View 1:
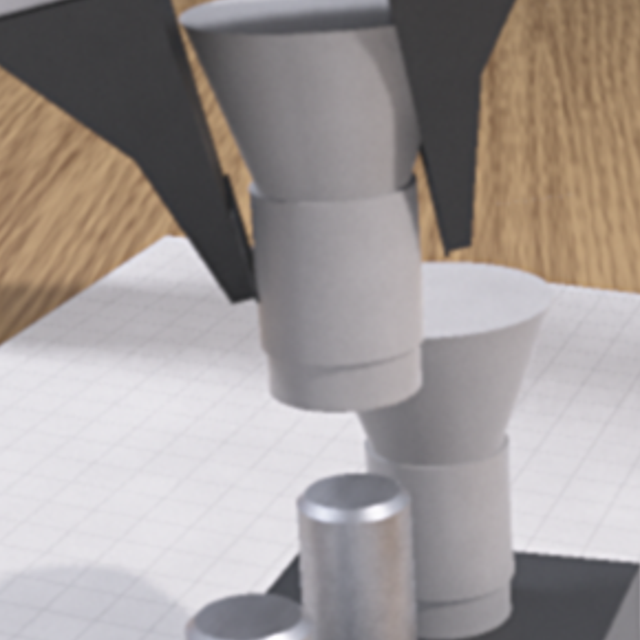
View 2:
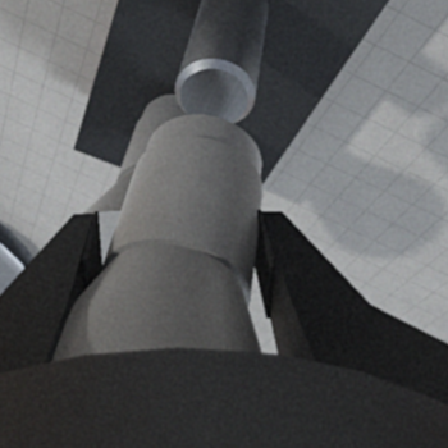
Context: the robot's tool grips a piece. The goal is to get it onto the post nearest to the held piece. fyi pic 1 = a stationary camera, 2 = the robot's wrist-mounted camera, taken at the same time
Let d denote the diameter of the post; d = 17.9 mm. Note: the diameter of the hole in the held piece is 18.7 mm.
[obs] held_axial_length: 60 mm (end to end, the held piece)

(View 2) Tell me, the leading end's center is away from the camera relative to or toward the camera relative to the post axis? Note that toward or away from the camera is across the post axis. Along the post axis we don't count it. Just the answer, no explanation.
away
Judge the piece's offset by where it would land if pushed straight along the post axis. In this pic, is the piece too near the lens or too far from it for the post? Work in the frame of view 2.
Too far
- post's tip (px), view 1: (352, 491)
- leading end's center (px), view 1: (344, 386)
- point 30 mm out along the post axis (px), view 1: (341, 310)
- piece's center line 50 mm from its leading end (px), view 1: (326, 73)
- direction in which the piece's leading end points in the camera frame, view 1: [0.07, 0.95, 0.29]
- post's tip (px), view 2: (213, 97)
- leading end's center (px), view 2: (203, 160)
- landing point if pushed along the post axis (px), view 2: (213, 113)
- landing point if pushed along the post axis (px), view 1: (350, 480)
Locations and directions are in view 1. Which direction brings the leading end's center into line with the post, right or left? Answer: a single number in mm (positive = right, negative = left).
0.2
